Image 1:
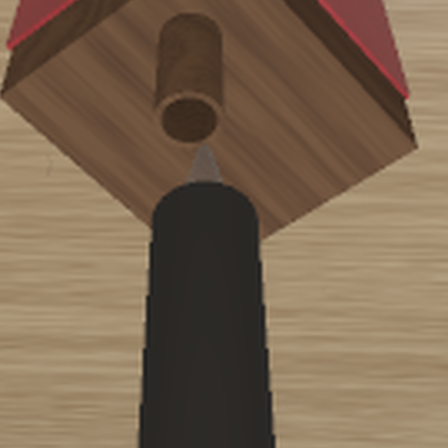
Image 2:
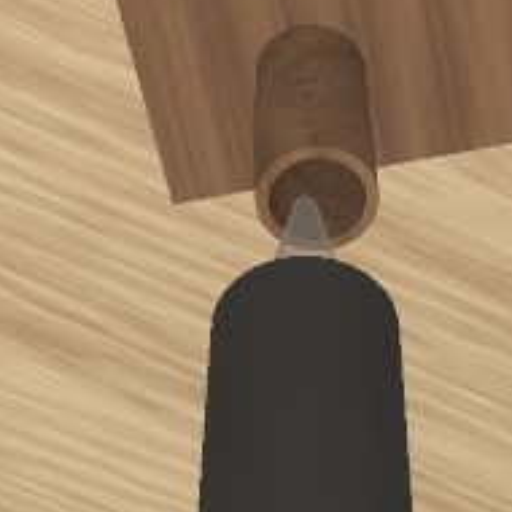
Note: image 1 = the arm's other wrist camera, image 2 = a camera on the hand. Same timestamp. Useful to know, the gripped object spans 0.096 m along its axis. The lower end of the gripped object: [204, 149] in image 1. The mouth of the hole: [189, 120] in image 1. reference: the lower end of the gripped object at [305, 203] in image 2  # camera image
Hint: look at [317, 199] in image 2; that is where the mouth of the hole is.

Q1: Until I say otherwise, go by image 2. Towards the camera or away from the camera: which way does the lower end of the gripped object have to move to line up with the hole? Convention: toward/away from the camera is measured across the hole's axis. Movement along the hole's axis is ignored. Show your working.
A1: Image 2: leading end at [305, 203], hole at [317, 199]
Image 1: leading end at [204, 149], hole at [189, 120]
Let g be the gap along the axis, d the offset away from image 2's camera, and s the offset to the right in image 2
s ≈ -1.2 mm
In image 2 it looks 0.3 mm out along the axis: 0.55 g + 0.83 d + 0.01 s = 0.3
In image 1 it looks 4.8 mm out along the axis: 0.61 g - 0.67 d + 0.42 s = 4.8
Solving: g = 5.3 mm, d = -3.1 mm
Answer: Away
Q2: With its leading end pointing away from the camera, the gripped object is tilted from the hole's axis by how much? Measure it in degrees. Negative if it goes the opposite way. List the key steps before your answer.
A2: If it were straight, the gripped object would be seen about 34° from end-on
It's seen about 36° from end-on
Its rear end leans 36 - 34 = 2° away from the camera, so its leading end points towards the camera
Answer: -2
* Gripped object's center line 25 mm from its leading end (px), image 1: [205, 249]
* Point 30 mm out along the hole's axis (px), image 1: [186, 243]
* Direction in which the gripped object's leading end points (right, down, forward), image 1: [0.00, -0.48, 0.88]
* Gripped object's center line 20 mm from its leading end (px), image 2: [305, 337]
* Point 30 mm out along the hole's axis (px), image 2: [328, 394]
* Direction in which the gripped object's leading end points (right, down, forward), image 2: [0.00, -0.48, 0.88]
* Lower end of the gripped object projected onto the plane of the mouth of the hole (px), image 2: [303, 173]
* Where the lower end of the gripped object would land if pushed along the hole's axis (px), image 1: [204, 130]
